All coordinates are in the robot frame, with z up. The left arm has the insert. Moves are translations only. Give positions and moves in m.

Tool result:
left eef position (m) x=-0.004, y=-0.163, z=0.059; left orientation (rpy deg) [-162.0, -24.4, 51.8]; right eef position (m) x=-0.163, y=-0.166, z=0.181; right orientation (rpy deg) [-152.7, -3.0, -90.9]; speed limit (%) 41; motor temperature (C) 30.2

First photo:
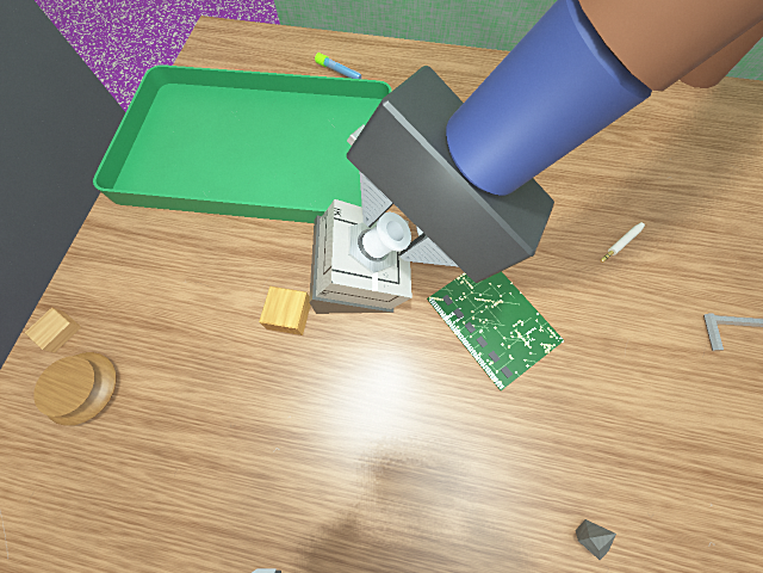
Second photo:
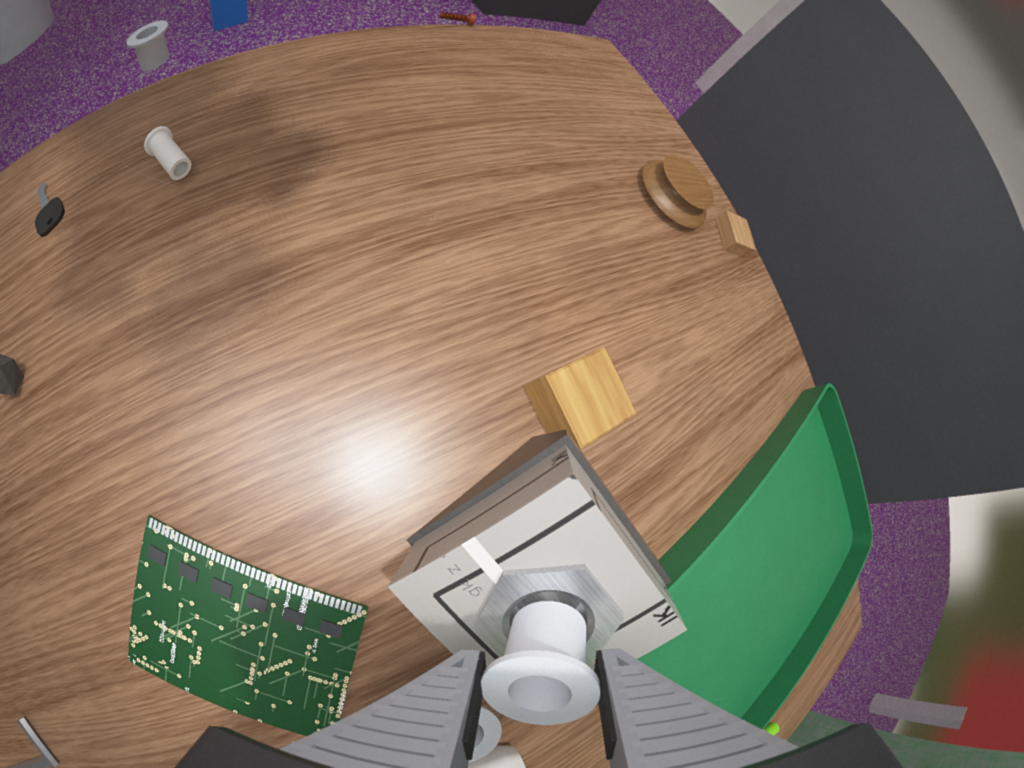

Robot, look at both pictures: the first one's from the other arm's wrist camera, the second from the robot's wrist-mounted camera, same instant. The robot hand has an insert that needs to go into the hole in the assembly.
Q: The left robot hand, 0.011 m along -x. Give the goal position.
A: x=-0.015, y=-0.163, z=0.059
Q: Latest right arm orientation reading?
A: [-152.7, -3.0, -90.9]
